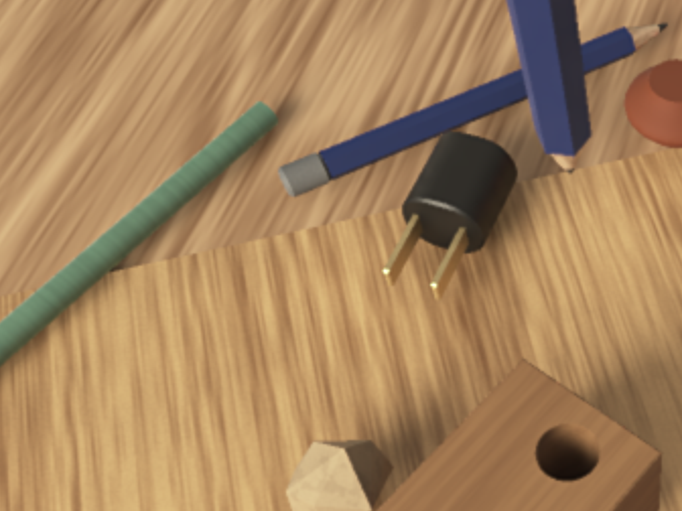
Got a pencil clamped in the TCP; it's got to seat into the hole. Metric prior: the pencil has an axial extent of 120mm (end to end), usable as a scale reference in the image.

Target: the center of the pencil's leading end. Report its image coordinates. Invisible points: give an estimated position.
x=570, y=171

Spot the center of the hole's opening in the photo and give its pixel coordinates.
x=567, y=452

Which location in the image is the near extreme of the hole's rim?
x=570, y=481

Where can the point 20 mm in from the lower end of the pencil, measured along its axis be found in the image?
x=559, y=110

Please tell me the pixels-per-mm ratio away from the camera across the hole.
4.3

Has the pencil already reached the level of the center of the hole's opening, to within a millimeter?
No

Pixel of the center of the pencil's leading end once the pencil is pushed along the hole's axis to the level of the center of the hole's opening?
x=584, y=377

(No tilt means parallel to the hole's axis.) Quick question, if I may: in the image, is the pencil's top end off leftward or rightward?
It is off 2.9° leftward.

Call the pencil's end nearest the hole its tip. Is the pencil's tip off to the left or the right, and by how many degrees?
The right, 2.9°

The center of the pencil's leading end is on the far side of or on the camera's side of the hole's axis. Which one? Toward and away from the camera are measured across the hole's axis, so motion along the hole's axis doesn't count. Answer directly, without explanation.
Far side

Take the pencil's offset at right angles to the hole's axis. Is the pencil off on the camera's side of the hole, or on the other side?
the other side

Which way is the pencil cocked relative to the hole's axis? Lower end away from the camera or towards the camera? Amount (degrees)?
15.0 degrees away

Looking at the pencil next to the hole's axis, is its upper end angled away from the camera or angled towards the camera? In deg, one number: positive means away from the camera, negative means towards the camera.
-15.0

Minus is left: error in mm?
4.8 mm

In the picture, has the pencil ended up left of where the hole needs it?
No

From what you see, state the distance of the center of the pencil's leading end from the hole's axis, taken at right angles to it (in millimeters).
18.0
